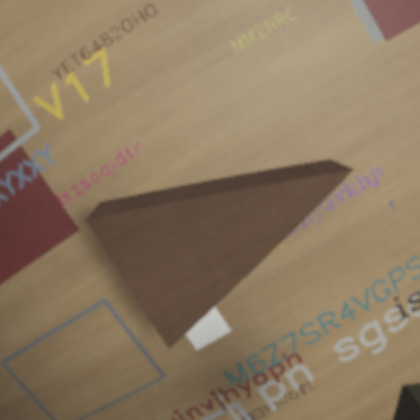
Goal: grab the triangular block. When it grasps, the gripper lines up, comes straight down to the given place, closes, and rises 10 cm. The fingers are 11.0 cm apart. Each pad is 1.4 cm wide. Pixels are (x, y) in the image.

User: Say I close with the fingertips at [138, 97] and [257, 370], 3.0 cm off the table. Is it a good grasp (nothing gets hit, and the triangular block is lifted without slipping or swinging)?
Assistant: No.
